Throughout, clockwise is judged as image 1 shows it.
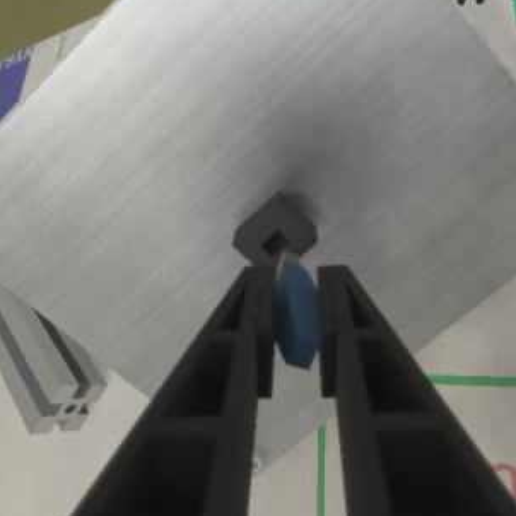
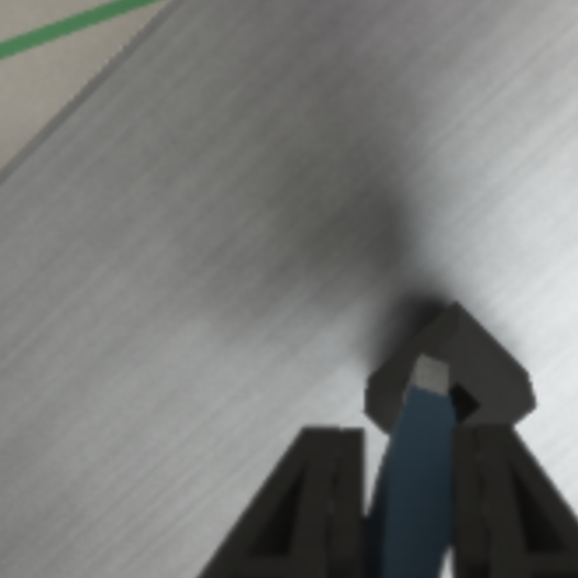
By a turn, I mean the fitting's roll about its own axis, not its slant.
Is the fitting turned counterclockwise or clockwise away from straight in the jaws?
clockwise
